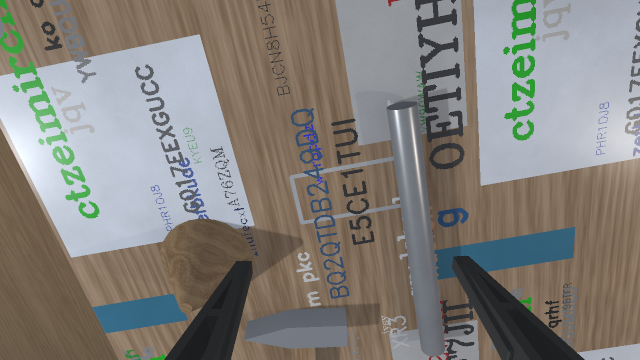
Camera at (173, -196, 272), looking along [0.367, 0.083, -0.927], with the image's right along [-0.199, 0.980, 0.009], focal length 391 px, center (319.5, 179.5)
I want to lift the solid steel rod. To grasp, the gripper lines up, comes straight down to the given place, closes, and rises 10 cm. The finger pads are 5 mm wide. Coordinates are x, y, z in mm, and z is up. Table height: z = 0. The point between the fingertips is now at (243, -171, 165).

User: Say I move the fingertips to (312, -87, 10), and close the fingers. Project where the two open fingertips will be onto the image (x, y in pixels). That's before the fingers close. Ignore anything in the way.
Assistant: (377, 241) and (461, 239)

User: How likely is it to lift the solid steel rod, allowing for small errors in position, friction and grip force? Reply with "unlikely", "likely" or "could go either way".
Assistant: could go either way
